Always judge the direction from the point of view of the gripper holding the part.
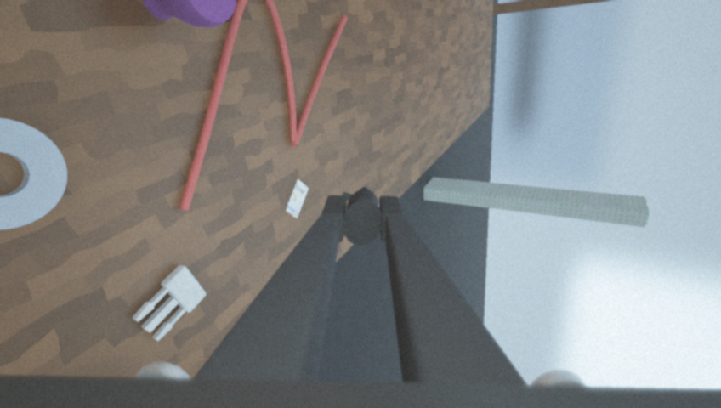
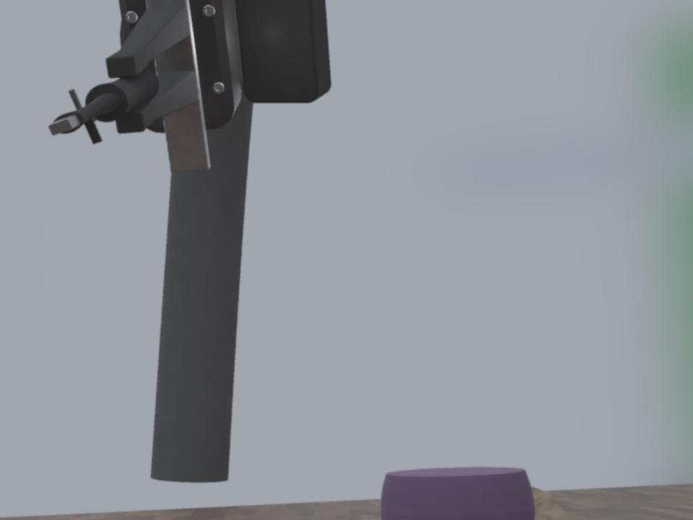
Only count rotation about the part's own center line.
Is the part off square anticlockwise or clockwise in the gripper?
Clockwise
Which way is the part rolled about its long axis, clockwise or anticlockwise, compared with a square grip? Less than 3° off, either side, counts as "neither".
Clockwise
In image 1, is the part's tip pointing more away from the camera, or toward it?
Away
